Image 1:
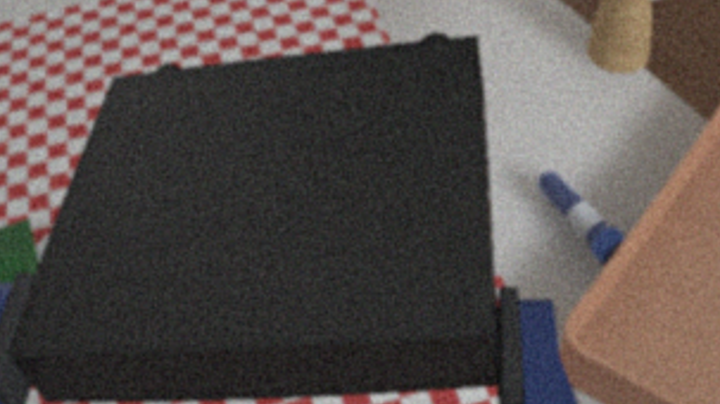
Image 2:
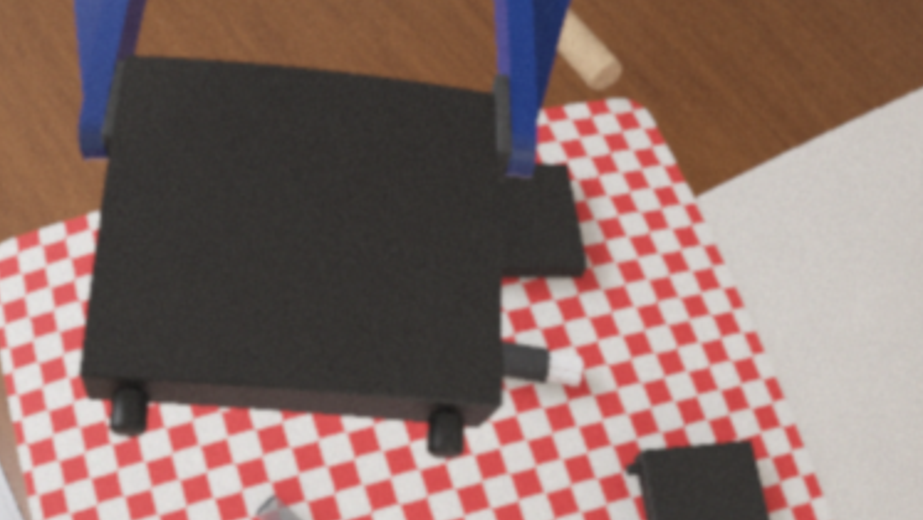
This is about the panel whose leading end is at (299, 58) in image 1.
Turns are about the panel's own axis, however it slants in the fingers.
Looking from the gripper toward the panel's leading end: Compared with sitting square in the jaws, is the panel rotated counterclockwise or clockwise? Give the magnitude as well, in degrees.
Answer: 7 deg counterclockwise
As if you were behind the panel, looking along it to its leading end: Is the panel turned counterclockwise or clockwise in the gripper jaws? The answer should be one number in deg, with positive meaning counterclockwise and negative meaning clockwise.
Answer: 7
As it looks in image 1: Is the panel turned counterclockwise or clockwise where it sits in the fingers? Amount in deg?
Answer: 7 deg counterclockwise
